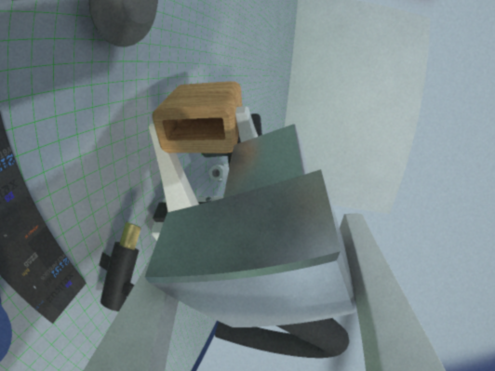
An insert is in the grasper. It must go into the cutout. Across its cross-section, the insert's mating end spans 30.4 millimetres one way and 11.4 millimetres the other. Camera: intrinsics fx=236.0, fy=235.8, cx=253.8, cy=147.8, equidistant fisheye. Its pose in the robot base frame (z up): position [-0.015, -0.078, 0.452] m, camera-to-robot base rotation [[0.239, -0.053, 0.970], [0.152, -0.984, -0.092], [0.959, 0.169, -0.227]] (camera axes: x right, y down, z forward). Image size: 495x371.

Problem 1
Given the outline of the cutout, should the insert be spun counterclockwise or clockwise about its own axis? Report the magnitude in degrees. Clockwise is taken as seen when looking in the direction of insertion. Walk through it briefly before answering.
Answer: Across its tip, its midline runs from [238, 154] to [299, 133]
Matched to the cutout, that would run from [235, 144] to [300, 144]
So it's rolled about 22° counterclockwise
Answer: 22° clockwise

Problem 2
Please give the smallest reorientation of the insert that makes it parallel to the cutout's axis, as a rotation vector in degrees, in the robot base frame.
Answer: [0, 0, -1]

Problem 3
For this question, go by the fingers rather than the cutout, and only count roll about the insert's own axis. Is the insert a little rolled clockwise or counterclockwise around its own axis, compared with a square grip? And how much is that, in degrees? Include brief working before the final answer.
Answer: Across its tip, its midline runs from [238, 154] to [299, 133]
Square in the fingers, that would run from [235, 144] to [300, 144]
So it's rolled about 22° counterclockwise
Answer: 22° counterclockwise

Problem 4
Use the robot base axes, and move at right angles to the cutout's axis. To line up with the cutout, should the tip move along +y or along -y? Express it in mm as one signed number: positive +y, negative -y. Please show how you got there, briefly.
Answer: Move right ≈ -36.0 mm, along [0.33, -0.11, 0.94]
Move to the far side ≈ 5.8 mm, along [0.42, -0.88, -0.24]
y: -36.0 × -0.11 + 5.8 × -0.88 = -1.1 mm
Answer: -1.1

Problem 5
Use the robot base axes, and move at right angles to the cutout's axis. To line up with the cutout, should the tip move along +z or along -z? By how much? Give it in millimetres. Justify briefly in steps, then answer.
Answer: Move right ≈ -36.0 mm, along [0.33, -0.11, 0.94]
Move to the far side ≈ 5.8 mm, along [0.42, -0.88, -0.24]
z: -36.0 × 0.94 + 5.8 × -0.24 = -35.2 mm
Answer: 35.2 mm -z

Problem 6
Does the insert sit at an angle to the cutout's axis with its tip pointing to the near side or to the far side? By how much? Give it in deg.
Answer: 1° to the near side

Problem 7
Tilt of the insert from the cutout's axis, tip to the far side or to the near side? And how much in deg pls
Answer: 1° to the near side

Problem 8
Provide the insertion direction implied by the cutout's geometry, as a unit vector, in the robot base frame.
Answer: [0.85, 0.47, -0.24]

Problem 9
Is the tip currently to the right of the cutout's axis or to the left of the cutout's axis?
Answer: right

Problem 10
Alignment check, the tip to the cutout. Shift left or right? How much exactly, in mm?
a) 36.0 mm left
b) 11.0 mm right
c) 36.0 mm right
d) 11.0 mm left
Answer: a

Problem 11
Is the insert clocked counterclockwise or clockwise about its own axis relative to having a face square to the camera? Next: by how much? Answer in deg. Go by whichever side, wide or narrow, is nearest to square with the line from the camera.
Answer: 22° counterclockwise
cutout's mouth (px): [193, 129]
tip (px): [267, 144]
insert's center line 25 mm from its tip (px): [267, 181]
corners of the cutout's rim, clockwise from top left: [161, 120], [223, 117], [225, 139], [167, 140]
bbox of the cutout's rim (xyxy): [161, 117, 225, 140]
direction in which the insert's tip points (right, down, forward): [0.05, -0.57, 0.82]
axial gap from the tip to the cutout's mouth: 5.5 mm
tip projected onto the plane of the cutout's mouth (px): [267, 138]
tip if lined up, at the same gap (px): [190, 135]
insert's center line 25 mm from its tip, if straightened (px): [268, 180]
